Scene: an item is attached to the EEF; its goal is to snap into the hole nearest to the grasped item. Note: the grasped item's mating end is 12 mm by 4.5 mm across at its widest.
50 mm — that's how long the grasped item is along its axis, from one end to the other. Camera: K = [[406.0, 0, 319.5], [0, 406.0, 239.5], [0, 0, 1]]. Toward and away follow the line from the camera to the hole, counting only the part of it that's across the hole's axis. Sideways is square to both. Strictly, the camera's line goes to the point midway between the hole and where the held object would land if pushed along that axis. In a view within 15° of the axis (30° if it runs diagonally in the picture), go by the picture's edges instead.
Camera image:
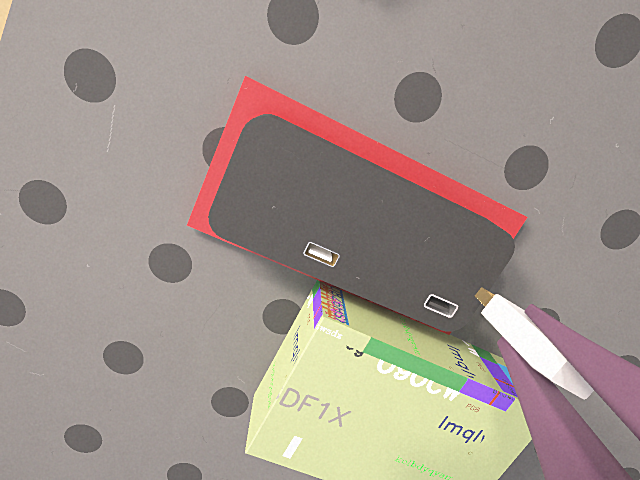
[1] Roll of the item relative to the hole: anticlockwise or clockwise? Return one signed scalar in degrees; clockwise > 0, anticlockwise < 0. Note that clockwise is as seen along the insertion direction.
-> 6
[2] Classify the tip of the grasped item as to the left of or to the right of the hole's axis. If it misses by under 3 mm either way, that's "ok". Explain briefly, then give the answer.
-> Tip at [489, 298], hole at [441, 306]
Gap along the axis ≈ 9.3 mm
Pushed straight in, it lands at [479, 287]
Its miss has a component of 41.7 px to the right
Scale that way ≈ 2.48 px/mm
Offset = 41.7 / 2.48 = 16.8 mm
Final answer: right
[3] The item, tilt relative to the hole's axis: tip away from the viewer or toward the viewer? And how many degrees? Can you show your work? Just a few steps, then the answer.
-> Tip at [489, 298]
50 mm back along its center line: [576, 380]
If it were straight, that would be at [569, 385]
The difference has a component of 0.3 px toward the viewer
At about 2.84 px/mm, that's 0.3 / 2.84 = 0.1 mm
Its tail end leans asin(0.1 / 50) = 0° that way
Final answer: 0°
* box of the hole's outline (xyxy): [424, 295, 457, 316]
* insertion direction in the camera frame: [-0.04, -0.34, 0.94]
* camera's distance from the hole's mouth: 17.7 cm
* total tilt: 3°
